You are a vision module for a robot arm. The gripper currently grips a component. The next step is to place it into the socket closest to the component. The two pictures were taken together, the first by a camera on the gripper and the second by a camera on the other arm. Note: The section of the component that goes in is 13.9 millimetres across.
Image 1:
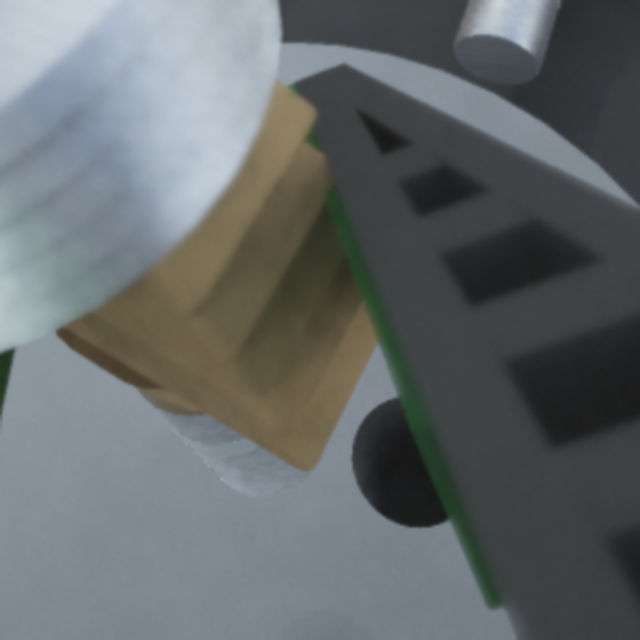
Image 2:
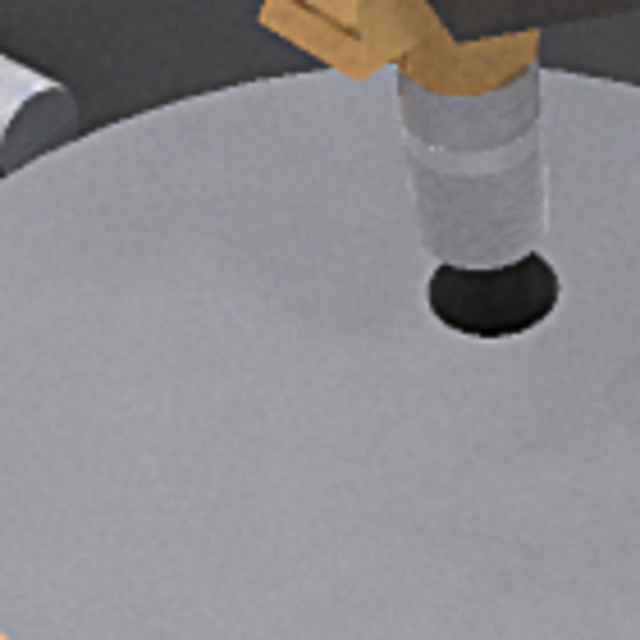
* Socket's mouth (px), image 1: (413, 458)
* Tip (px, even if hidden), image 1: (265, 428)
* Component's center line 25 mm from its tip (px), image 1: (187, 326)
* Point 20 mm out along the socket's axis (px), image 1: (375, 396)
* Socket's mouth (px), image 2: (493, 289)
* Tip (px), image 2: (482, 226)
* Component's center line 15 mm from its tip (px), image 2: (471, 112)
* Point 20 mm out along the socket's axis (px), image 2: (481, 158)
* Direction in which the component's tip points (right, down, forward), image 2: [0.00, 0.64, 0.77]
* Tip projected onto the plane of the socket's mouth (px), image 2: (495, 368)
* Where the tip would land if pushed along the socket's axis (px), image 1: (319, 490)

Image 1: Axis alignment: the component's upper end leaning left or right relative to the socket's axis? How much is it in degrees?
2° right

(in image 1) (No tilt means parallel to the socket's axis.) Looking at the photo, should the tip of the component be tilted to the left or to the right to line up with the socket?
To the right.

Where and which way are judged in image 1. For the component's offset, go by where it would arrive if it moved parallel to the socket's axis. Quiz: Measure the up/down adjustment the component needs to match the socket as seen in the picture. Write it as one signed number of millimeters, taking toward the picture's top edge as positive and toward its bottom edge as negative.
+2.1 mm

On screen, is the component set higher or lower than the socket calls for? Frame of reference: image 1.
lower
